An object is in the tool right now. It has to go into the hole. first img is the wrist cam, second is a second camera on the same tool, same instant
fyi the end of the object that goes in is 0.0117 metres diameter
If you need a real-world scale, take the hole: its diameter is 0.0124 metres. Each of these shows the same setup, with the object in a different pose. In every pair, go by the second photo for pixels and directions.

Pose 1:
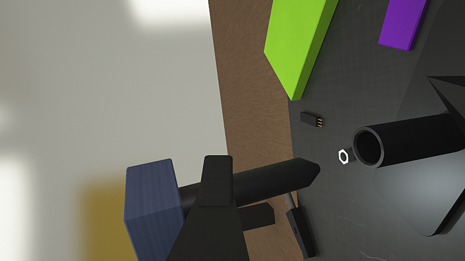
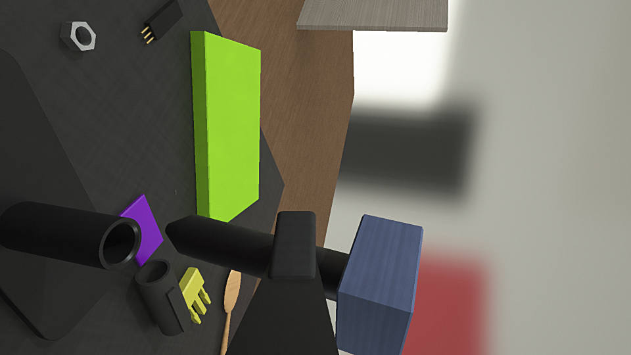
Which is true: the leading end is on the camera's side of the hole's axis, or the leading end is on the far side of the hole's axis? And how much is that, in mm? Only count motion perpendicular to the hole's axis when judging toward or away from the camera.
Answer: Camera's side, 4.8 mm
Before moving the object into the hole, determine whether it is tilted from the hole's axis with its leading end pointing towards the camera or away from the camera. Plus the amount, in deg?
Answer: Away, 3.2°
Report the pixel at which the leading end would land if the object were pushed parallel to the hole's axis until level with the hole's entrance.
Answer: (117, 219)

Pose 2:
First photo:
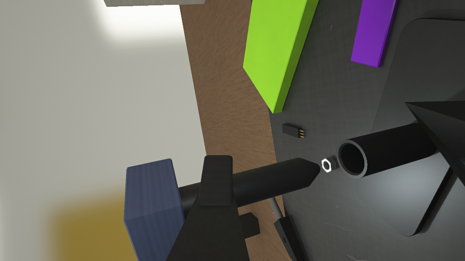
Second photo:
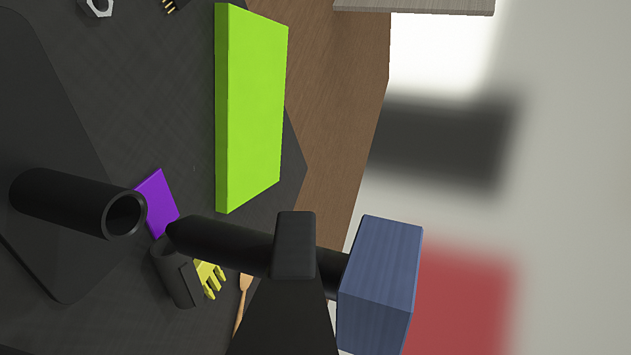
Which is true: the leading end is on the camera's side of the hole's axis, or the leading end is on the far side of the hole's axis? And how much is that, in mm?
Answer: 0.0 mm
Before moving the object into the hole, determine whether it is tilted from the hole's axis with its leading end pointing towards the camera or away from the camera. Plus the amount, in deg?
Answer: 0.0°
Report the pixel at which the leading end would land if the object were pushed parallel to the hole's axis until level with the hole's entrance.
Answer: (126, 216)

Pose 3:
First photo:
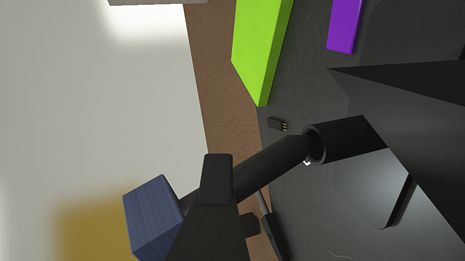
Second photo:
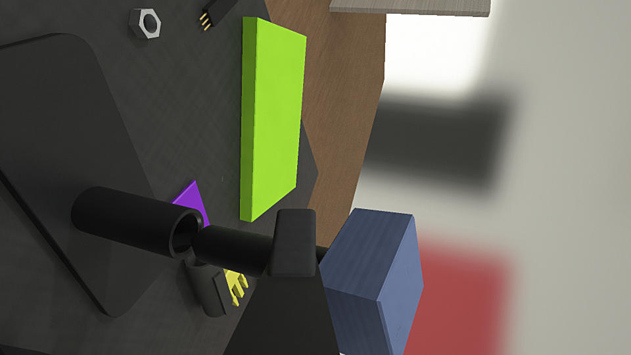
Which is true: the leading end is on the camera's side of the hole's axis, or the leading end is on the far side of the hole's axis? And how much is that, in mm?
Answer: Far side, 2.7 mm
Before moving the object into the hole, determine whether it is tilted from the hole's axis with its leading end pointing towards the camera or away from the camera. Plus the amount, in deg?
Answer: Away, 17.5°
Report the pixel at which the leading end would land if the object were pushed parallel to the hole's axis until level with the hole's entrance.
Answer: (191, 239)
